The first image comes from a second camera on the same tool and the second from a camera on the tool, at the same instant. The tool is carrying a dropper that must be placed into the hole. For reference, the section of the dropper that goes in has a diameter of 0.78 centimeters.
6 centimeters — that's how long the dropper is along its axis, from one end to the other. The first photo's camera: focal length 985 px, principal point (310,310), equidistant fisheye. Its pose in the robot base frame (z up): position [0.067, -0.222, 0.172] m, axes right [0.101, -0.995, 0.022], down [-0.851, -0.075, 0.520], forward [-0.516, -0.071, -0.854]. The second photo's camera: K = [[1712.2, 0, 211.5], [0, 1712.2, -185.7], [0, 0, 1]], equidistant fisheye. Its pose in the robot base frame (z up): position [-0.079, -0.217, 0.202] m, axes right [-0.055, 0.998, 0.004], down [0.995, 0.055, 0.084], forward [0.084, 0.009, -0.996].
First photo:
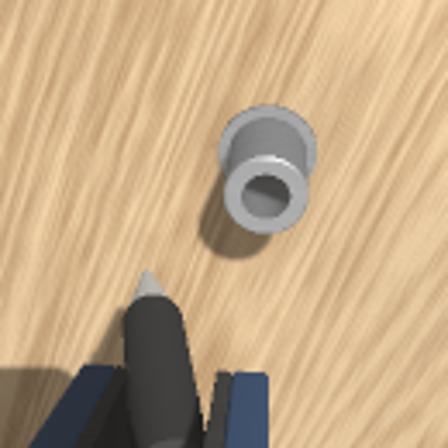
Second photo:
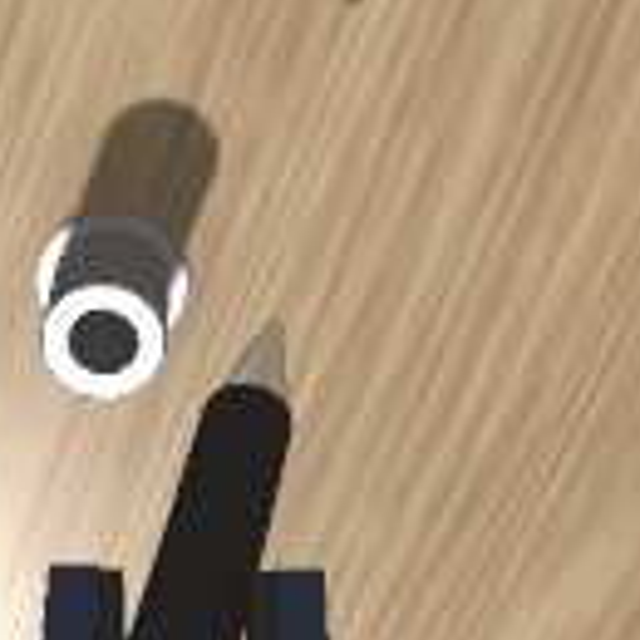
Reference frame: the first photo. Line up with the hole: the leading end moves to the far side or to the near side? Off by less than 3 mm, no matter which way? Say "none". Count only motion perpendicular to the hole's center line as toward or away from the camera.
near side

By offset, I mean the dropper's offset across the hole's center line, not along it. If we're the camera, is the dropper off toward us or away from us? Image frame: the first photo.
away from us

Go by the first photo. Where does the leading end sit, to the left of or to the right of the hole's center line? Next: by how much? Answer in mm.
17.5 mm left

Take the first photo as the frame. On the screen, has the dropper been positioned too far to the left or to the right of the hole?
It has been positioned too far to the left.

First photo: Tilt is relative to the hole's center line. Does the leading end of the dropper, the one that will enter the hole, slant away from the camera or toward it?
away

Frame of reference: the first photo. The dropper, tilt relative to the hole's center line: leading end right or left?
left

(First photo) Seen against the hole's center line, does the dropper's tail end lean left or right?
right

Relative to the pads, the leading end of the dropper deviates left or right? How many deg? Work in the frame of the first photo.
10° left

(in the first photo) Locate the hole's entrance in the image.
(266,197)

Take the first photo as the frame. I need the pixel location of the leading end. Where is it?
(146,273)

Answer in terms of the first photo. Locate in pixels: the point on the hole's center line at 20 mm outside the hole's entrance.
(263,252)

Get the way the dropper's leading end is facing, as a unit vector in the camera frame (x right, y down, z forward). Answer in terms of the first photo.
[-0.20, -0.39, 0.90]

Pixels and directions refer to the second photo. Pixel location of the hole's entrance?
(103,342)

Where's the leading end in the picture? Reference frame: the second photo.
(274,322)

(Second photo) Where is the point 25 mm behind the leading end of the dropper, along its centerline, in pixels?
(238,454)

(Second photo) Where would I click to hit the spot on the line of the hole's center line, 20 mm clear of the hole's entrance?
(92,415)

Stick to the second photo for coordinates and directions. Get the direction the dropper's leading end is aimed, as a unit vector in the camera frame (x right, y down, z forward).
[0.17, -0.22, 0.96]

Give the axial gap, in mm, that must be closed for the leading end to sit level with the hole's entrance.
13.5 mm

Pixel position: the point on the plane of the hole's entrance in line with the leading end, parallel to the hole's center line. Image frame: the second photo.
(269,278)

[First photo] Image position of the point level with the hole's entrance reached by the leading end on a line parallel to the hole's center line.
(156,235)

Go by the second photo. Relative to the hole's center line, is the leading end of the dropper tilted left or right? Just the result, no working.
right

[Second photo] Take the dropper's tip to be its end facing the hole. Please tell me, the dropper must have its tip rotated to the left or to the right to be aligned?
To the left.
